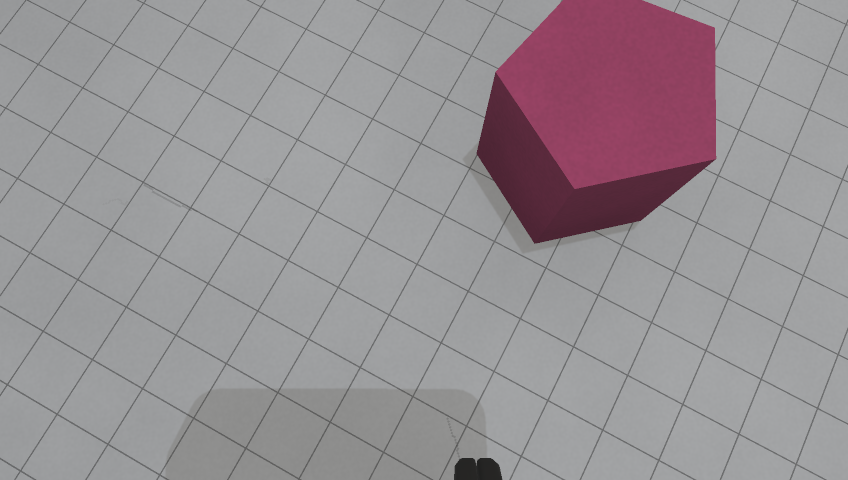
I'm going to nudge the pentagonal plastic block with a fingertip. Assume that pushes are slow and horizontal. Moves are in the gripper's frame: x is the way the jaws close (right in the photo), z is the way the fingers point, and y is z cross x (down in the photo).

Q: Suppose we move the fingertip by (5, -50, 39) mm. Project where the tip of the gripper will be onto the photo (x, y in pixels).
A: (495, 125)

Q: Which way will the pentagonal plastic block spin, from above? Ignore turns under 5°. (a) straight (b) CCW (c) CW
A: c
